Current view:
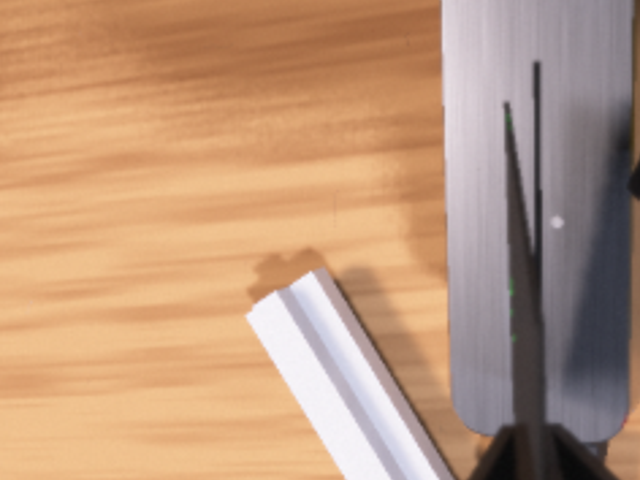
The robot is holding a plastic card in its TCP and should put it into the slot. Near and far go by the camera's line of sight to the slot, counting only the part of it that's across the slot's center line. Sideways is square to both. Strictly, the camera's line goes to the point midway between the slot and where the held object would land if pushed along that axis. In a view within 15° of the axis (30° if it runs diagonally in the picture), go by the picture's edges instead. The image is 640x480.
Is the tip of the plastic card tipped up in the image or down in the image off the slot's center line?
up
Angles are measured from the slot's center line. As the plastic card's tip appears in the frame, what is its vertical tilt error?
Tip tilted up
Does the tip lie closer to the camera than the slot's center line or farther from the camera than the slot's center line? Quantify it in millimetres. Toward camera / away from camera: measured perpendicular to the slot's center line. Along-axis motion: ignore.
farther, 3 mm
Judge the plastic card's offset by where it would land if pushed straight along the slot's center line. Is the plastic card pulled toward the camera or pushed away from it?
pushed
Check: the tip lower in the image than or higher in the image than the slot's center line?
lower
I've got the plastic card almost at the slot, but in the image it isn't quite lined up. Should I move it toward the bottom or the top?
top
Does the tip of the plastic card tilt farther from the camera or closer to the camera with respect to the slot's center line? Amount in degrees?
farther, 10.4°
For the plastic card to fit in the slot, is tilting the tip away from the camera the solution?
No
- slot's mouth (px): (538,221)
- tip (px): (510,262)
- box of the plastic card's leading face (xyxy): [503, 109, 517, 398]
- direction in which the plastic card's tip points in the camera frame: [0.00, -0.47, 0.89]
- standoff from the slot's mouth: 14 mm
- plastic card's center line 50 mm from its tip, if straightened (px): (404,320)
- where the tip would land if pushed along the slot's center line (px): (533,250)
